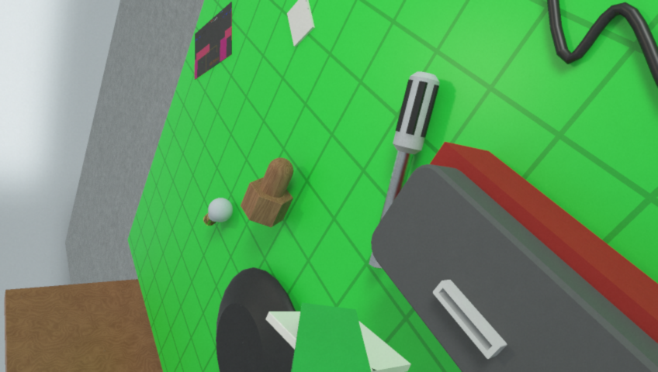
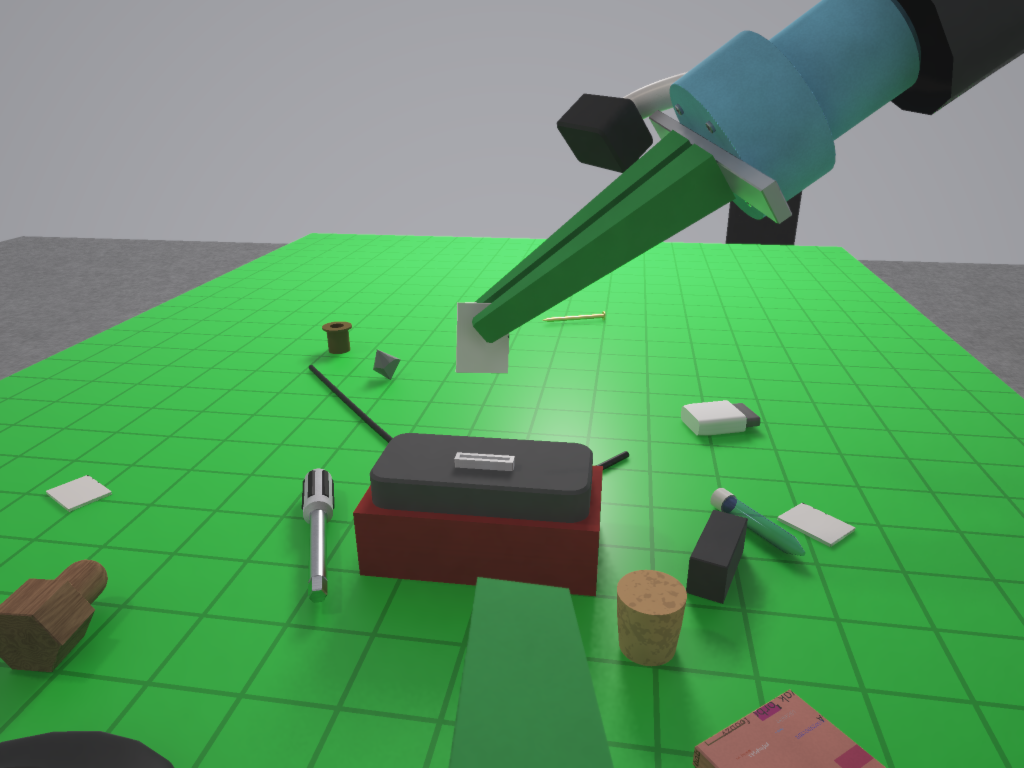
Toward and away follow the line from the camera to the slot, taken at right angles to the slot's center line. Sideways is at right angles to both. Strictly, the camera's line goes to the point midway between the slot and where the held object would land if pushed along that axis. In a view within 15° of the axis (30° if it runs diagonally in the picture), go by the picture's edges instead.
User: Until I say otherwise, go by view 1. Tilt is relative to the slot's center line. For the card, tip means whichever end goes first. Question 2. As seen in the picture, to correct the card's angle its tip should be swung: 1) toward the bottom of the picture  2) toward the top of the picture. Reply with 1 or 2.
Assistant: 2
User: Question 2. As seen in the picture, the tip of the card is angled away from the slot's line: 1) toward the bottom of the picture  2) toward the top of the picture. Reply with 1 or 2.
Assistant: 1
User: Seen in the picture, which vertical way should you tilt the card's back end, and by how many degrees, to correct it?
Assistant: Down, 5°
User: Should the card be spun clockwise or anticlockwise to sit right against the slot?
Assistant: clockwise
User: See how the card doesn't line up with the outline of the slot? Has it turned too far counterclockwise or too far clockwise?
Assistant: counterclockwise
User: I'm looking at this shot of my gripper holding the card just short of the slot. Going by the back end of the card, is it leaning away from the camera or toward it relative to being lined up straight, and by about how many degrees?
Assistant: Toward the camera, 12°
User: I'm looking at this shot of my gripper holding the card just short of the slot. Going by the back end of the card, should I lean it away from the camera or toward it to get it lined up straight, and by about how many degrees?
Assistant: Away from the camera, 12°
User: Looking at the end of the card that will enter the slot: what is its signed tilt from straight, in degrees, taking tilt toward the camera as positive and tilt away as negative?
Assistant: -12°
